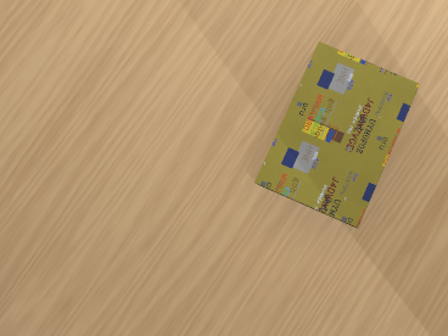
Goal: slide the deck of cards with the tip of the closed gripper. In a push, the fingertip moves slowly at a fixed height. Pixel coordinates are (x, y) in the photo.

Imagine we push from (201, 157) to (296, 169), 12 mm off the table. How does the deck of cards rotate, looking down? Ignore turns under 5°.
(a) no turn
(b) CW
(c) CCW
c
